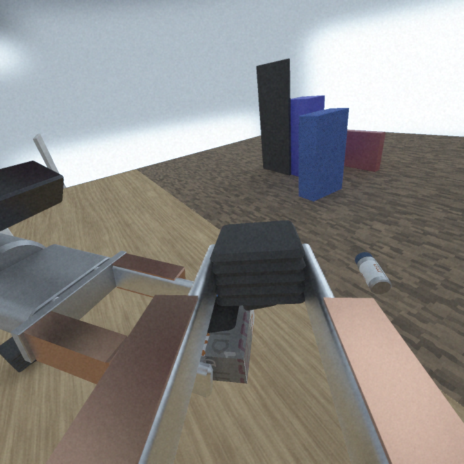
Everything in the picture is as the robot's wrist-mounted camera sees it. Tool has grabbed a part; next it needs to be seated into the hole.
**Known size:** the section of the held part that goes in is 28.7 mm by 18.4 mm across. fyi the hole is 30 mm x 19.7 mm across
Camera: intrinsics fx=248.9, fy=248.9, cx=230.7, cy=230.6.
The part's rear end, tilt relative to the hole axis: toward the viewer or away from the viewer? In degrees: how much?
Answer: 6° away

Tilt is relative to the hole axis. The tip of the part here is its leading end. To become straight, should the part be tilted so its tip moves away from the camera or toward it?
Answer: It should be tilted so its tip moves away from the camera.

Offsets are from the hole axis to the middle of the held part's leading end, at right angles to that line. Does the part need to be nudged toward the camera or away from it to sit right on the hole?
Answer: Away from it

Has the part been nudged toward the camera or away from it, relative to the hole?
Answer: Toward it

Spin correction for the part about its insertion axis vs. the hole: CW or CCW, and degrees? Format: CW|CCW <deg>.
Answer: CW 5

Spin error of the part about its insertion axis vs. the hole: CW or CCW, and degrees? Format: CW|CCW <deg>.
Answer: CCW 5

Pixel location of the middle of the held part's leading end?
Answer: [260, 294]

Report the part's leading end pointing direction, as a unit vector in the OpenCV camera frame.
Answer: [0.11, 0.93, 0.35]

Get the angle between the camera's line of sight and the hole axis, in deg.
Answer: 46

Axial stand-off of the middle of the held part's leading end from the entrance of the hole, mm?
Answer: 14 mm

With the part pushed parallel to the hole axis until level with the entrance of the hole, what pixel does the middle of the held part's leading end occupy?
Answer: [262, 313]

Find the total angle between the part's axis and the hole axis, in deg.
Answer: 6
